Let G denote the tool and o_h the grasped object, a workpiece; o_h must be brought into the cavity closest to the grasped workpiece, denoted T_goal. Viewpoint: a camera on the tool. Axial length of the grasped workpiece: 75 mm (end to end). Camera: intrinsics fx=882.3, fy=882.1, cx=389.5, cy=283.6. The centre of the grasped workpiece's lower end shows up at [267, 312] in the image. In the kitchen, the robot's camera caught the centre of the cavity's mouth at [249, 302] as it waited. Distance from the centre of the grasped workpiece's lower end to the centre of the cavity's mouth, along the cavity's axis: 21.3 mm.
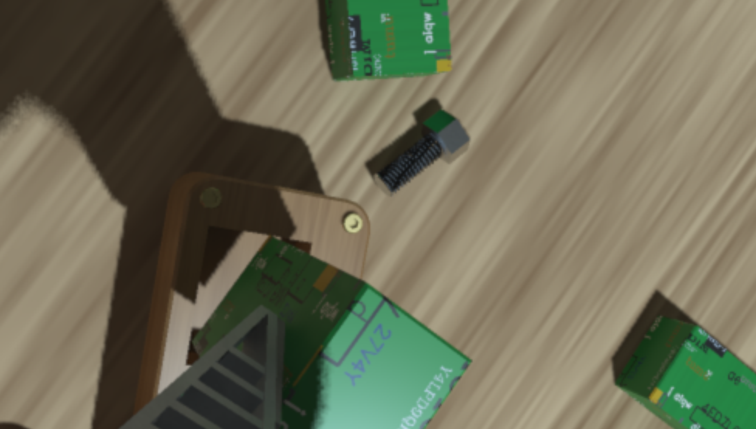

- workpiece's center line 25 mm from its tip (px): [290, 335]
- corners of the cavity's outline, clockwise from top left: [208, 225], [312, 242], [288, 376], [185, 365]
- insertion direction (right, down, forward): [-0.34, -0.14, 0.93]
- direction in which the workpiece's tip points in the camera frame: [-0.31, -0.14, 0.94]
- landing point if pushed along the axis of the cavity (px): [248, 297]

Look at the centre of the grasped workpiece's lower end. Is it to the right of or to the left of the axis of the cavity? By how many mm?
0 mm

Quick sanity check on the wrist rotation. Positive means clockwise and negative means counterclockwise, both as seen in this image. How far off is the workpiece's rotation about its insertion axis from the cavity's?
26.3°

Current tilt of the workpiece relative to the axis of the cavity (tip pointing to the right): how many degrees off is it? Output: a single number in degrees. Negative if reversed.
2.0

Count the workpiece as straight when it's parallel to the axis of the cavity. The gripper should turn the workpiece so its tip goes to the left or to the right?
So the tip goes to the left.

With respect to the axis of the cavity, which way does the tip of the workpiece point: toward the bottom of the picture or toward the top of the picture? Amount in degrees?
0.3° down

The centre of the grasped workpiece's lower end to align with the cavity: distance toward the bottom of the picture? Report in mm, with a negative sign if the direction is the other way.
1
